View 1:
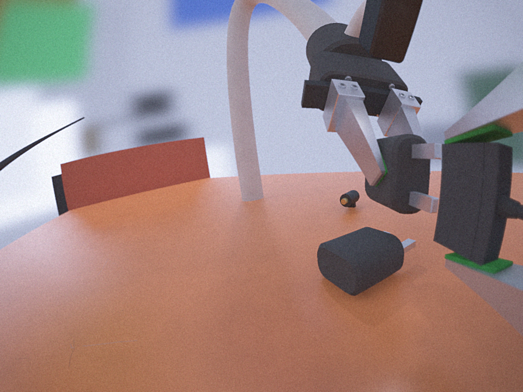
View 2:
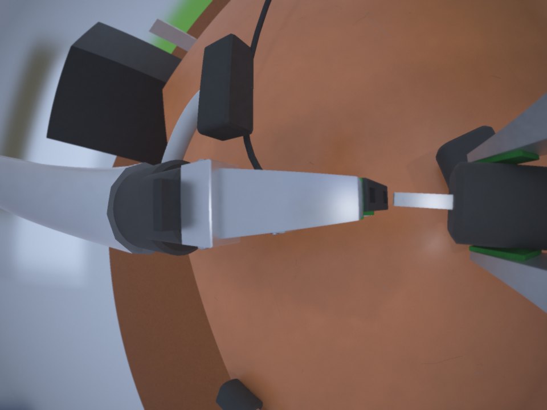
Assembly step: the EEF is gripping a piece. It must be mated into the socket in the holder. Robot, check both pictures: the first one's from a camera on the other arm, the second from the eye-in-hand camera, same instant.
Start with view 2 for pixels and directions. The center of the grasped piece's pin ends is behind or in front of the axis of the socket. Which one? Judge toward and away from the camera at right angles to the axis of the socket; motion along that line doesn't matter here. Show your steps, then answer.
View 2: tip at (399, 200), socket at (379, 196)
View 1: tip at (437, 178), socket at (448, 193)
Let g be the gap along the axis, d the offset away from view 2's camera, and s the offset downward in view 2
s ≈ 1.6 mm
In view 2 it looks 7.2 mm out along the axis: 0.98 g + 0.22 d = 7.2
In view 1 it looks -4.9 mm across the axis (down is positive): 1.0 d - 0.09 s = -4.9
Solving: g = 8.4 mm, d = -4.8 mm
So: in front
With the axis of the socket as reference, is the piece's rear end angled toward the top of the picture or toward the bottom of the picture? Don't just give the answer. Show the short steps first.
Tip at (399, 200)
50 mm back along its center line: (531, 208)
If it were straight, that would be at (530, 194)
The difference has a component of 13.3 px toward the bottom of the picture
At about 3.11 px/mm, that's 13.3 / 3.11 = 4.3 mm
Its rear end leans asin(4.3 / 50) = 5° that way, so its tip points toward the top of the picture
So: down
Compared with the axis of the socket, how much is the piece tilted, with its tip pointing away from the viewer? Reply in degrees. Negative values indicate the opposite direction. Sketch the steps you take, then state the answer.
If it were straight, the piece would be seen about 82° from end-on
It's seen about 81° from end-on
Its rear end leans 82 - 81 = 1° toward the viewer, so its tip points away from the viewer
So: 1
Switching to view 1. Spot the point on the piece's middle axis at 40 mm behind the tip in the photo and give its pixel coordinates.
(393, 172)
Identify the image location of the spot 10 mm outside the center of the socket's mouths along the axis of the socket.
(431, 189)
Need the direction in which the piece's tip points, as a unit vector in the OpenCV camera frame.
[-0.08, 0.16, -0.98]
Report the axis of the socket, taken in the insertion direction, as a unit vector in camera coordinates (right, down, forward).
[0.00, 0.15, -0.99]
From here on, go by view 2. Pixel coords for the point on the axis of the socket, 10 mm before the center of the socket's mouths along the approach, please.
(404, 195)
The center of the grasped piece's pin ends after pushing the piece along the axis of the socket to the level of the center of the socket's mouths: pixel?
(377, 200)
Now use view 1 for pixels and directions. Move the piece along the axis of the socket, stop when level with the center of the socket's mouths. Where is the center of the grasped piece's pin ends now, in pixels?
(452, 180)
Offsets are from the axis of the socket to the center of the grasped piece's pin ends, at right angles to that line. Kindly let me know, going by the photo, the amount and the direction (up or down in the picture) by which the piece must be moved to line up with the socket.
Down, 4.8 mm
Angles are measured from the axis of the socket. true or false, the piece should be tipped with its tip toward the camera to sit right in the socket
false
